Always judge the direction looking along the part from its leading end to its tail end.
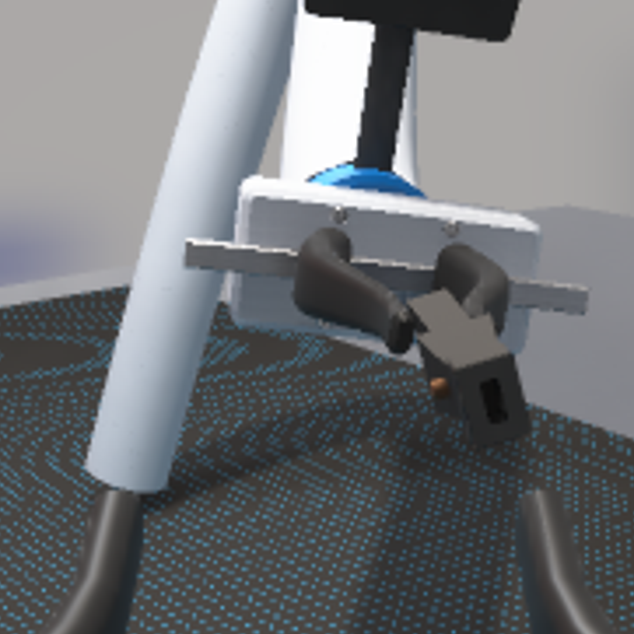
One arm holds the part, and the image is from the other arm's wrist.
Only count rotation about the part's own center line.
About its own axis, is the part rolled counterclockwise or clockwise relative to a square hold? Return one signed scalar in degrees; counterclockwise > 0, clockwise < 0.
24
